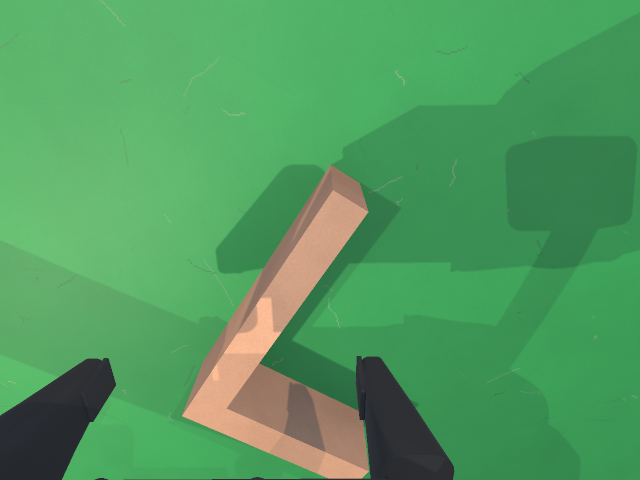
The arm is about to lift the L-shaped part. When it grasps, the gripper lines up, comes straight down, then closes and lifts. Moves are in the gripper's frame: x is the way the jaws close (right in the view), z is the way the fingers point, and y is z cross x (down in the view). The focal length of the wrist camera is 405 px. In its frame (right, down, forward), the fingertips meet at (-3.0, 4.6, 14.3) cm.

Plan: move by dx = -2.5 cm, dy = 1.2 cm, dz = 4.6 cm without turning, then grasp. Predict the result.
It's held firmly, and lifts cleanly.

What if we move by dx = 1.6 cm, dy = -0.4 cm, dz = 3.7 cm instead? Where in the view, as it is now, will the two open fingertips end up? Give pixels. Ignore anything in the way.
(187, 304) and (386, 302)

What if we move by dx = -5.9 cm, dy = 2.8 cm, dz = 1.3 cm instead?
(0, 402) and (208, 400)

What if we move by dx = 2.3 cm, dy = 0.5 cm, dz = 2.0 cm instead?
(194, 345) and (407, 343)

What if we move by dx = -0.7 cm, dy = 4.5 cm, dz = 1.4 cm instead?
(134, 429) and (334, 428)

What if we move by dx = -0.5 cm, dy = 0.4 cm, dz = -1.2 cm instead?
(83, 406) and (344, 404)

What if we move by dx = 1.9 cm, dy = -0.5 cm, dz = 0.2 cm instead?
(167, 356) and (410, 354)

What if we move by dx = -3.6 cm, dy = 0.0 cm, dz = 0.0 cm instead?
(12, 371) and (254, 370)
